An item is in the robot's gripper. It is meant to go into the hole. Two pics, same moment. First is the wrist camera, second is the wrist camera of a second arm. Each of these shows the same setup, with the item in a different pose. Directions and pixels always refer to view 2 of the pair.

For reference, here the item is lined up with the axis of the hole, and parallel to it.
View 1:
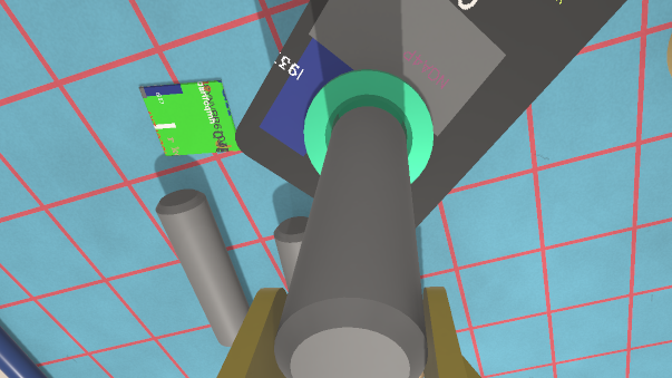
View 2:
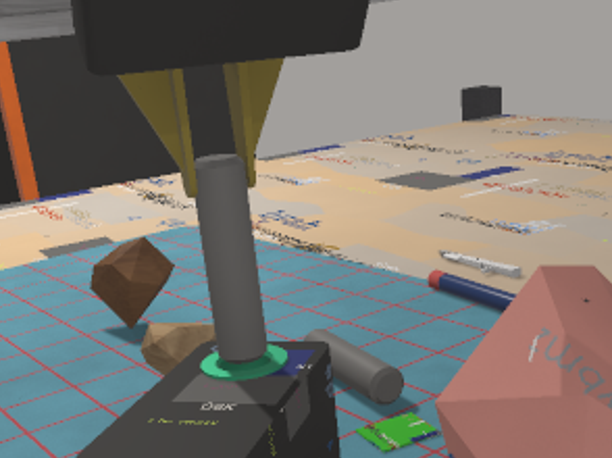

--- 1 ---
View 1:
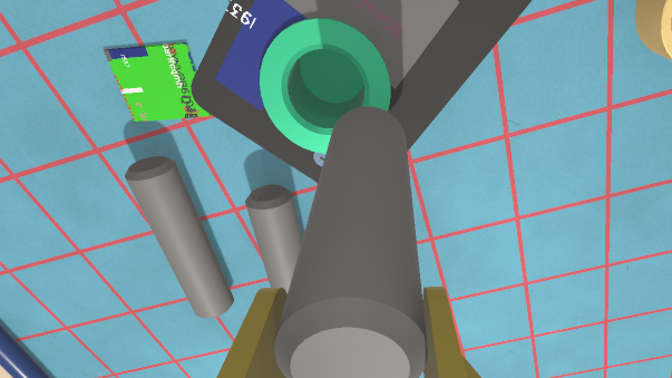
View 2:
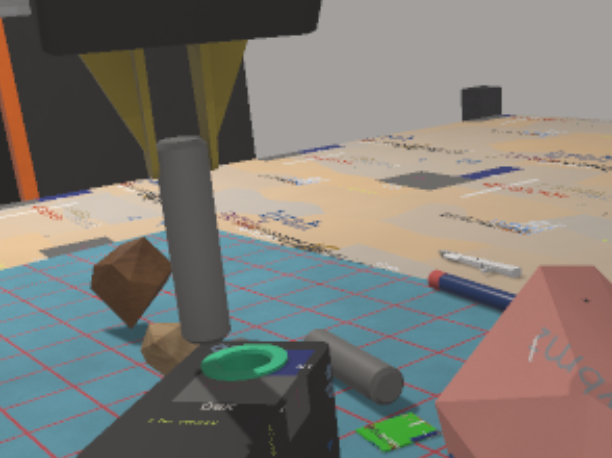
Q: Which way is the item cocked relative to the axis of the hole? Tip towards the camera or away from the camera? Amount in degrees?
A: 1° away
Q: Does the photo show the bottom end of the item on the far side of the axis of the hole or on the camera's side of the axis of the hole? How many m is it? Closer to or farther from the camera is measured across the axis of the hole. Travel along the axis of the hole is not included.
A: 0.0061 m to the far side
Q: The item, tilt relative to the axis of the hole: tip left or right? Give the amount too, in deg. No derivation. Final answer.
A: 1° left

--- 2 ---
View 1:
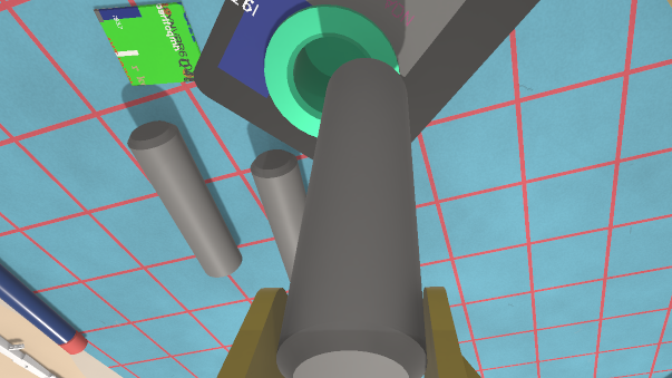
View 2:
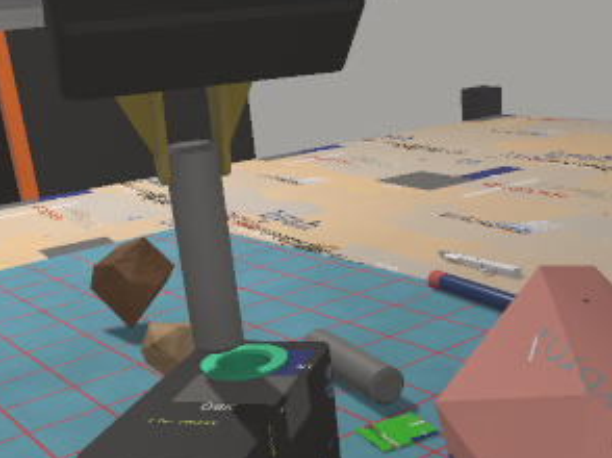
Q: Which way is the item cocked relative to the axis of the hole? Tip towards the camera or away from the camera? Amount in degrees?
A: 0°
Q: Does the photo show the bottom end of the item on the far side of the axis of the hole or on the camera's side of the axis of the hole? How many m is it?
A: 0.0016 m to the camera's side
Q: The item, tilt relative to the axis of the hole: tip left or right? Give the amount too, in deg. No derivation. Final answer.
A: 0°

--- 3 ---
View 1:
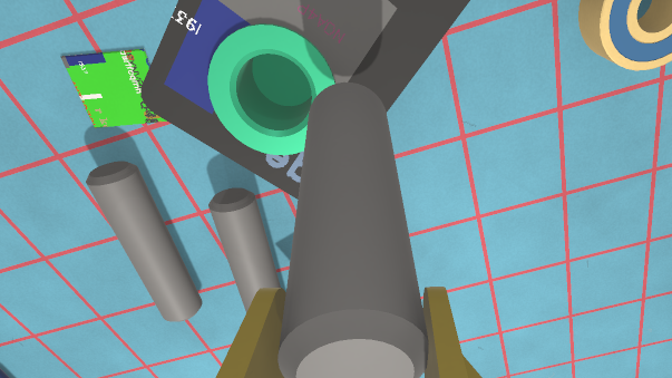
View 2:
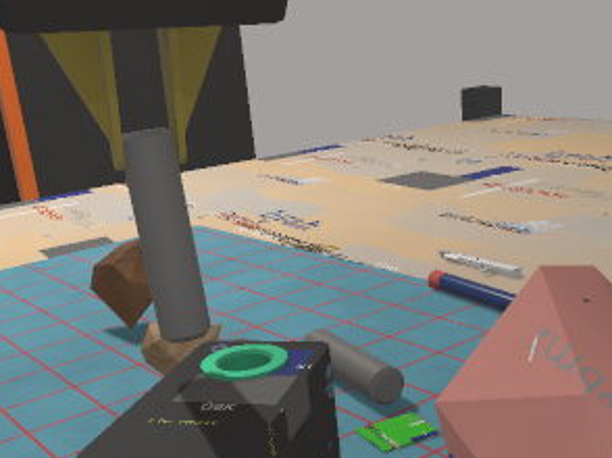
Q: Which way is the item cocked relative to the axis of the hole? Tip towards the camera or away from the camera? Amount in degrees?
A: 5° towards
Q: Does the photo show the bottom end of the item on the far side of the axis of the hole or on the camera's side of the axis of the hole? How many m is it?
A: 0.0018 m to the camera's side
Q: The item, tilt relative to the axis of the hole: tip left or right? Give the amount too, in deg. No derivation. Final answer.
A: 3° right
